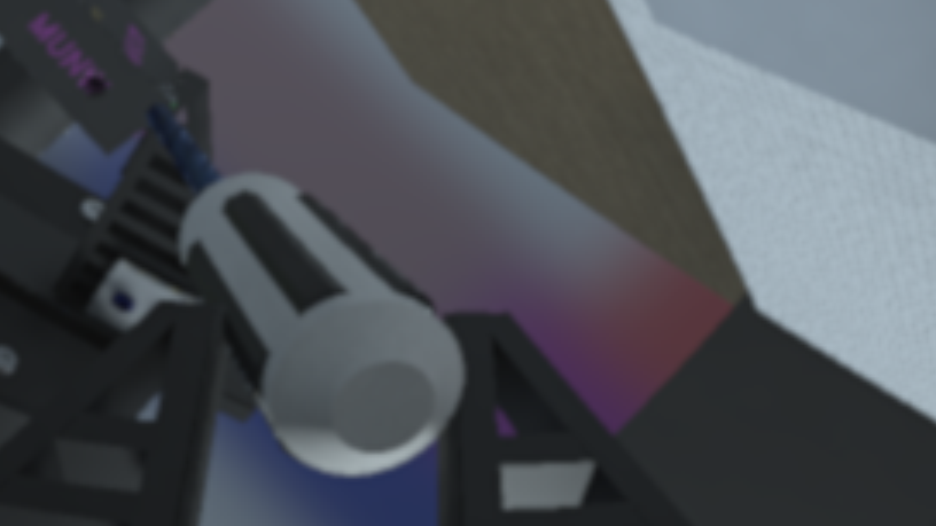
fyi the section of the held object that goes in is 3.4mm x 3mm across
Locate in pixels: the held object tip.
(156, 113)
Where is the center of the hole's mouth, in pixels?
(93, 85)
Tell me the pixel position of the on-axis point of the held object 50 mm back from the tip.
(222, 203)
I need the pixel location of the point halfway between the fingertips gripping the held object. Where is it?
(332, 334)
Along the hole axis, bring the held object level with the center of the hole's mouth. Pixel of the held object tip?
(158, 98)
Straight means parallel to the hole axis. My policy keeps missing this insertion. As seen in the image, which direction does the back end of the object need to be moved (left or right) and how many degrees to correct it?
Left, 8 degrees
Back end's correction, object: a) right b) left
b
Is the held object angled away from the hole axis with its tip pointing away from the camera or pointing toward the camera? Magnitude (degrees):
Away, 13°
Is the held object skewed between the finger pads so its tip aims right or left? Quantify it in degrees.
Left, 17°
